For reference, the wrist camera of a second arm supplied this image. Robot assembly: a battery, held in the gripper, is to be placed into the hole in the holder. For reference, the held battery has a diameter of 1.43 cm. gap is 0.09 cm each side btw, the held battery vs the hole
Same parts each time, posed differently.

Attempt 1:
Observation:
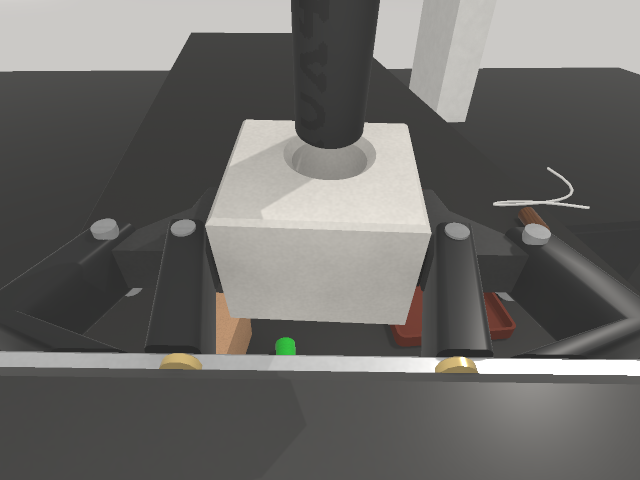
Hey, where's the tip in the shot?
x=329, y=128
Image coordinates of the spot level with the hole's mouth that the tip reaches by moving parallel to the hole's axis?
x=328, y=143
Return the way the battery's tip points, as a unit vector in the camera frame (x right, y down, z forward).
[-0.02, 0.61, 0.79]

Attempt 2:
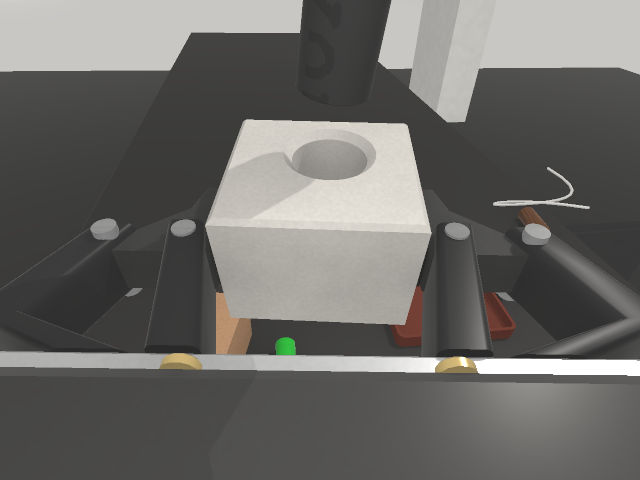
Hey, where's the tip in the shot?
x=332, y=90
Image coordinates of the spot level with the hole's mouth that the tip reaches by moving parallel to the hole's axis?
x=331, y=148
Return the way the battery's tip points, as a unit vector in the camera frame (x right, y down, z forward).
[-0.13, 0.72, 0.68]

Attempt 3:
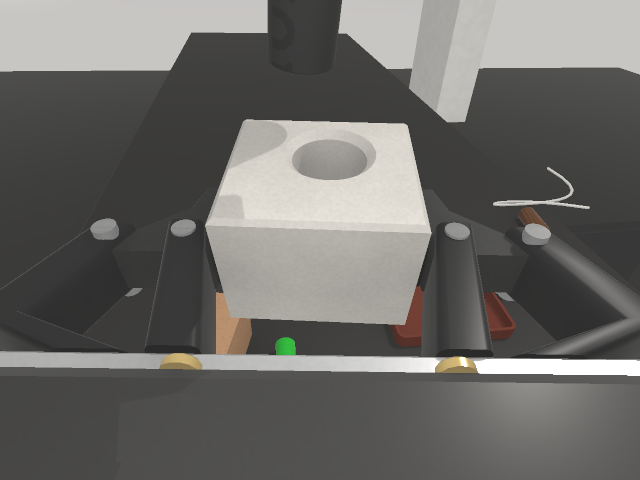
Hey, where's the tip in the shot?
x=301, y=62
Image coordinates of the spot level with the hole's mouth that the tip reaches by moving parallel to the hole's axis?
x=302, y=117
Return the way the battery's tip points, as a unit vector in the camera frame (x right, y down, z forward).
[-0.09, 0.71, 0.70]

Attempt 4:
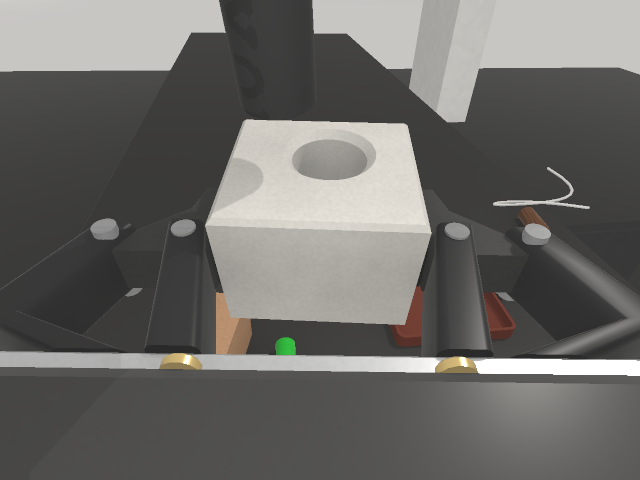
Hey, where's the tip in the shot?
x=278, y=100
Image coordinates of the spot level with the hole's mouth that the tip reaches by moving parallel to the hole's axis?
x=282, y=153
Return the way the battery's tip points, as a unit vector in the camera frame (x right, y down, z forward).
[0.04, 0.64, 0.76]

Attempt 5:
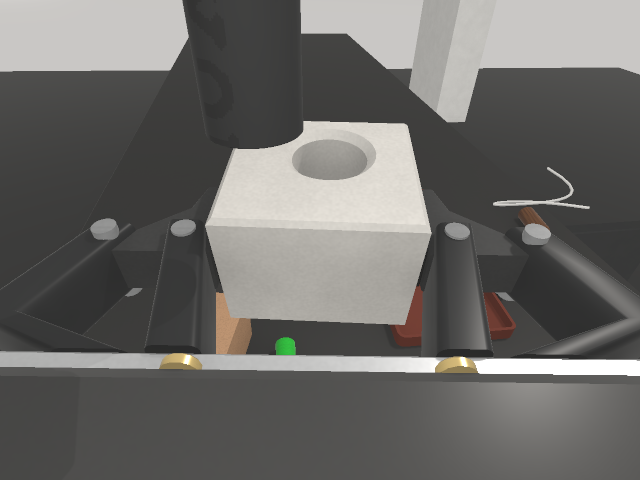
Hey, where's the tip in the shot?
x=255, y=131
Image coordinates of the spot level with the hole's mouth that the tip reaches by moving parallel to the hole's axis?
x=265, y=210
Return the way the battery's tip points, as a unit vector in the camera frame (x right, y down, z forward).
[0.00, 0.80, 0.59]

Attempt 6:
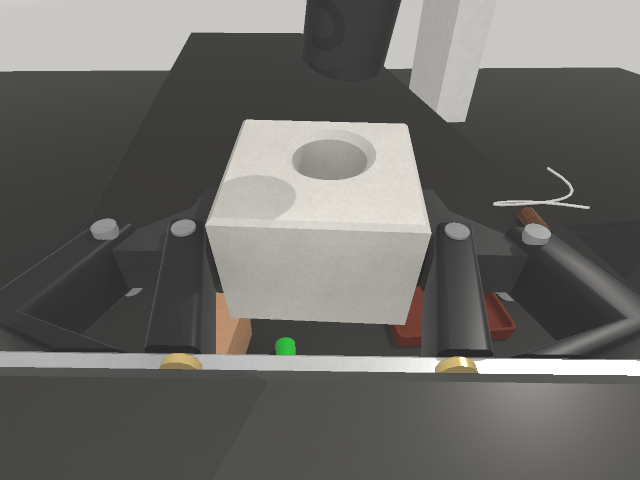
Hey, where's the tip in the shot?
x=342, y=61
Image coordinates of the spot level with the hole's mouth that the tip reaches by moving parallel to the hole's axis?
x=337, y=155
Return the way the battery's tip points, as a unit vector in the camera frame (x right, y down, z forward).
[-0.14, 0.63, 0.76]

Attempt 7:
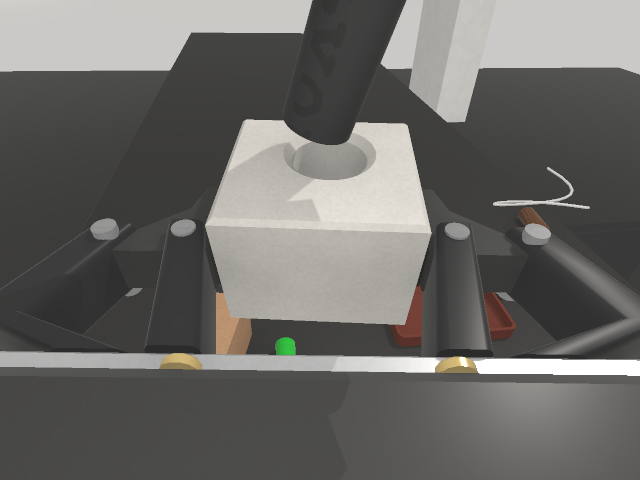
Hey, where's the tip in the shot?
x=316, y=125
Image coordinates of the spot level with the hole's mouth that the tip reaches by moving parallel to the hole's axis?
x=316, y=149
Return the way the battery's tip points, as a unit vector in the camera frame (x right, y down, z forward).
[-0.30, 0.67, 0.67]

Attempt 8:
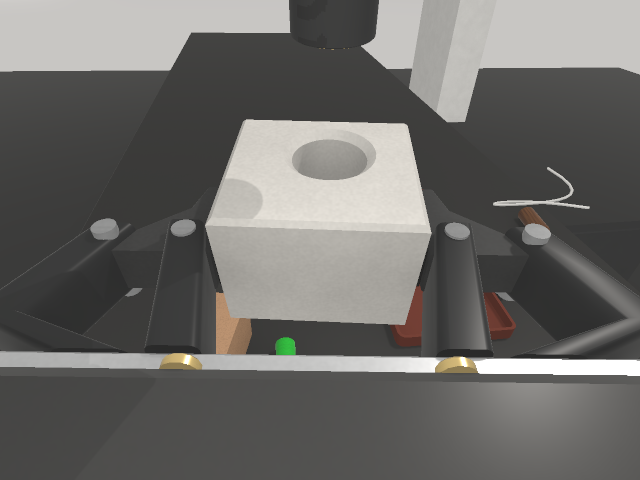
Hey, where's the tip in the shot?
x=332, y=35
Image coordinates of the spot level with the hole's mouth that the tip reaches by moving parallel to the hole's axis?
x=329, y=152
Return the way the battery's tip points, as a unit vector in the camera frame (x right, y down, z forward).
[0.00, 0.70, 0.72]
